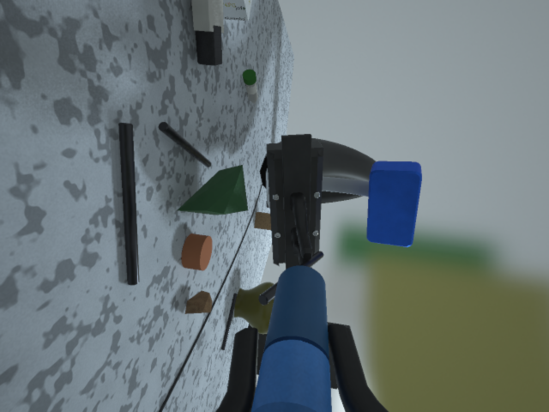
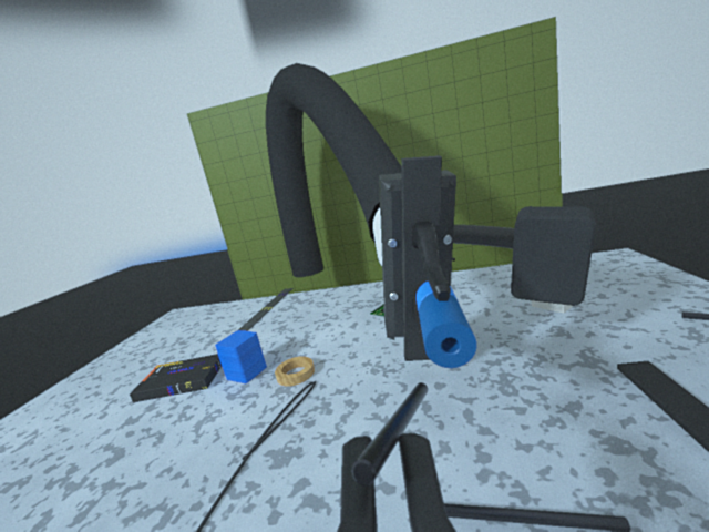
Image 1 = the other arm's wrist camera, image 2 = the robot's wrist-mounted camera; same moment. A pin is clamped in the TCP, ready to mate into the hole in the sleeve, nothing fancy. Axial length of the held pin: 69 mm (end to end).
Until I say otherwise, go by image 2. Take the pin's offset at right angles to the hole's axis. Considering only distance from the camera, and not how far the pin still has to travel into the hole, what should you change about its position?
Move it closer to the camera

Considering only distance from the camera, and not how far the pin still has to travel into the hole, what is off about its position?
It is too far from the camera

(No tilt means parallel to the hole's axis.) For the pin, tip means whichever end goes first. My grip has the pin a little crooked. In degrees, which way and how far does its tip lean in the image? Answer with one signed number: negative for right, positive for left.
-9°

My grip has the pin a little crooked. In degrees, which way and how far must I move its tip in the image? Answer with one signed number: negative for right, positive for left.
9°

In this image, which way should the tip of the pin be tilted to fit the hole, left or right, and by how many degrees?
Left, 9 degrees

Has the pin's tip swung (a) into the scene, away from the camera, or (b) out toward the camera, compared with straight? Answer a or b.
a

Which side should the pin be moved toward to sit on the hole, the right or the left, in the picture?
right
